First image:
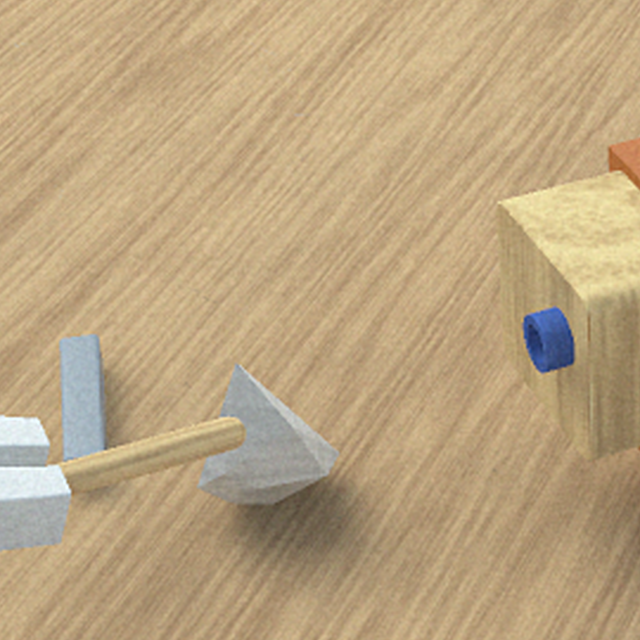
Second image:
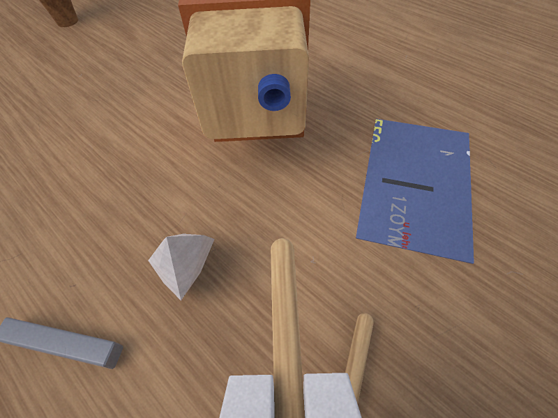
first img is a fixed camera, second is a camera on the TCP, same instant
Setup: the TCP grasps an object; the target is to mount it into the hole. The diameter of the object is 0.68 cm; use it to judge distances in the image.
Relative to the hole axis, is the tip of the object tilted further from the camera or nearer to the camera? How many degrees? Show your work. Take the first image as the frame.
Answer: If it were straight, the object would be seen about 79° from end-on
It's seen about 79° from end-on
Its tail end leans 79 - 79 = 0°
=> 0 degrees
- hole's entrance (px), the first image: (535, 344)
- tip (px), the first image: (245, 428)
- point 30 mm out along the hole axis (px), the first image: (403, 382)
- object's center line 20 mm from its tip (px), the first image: (146, 456)
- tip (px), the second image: (282, 239)
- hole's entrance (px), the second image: (274, 98)
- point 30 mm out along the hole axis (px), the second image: (277, 154)
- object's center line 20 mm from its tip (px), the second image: (284, 306)
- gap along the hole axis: 63.8 mm
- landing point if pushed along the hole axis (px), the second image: (274, 98)
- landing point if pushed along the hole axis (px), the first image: (535, 343)
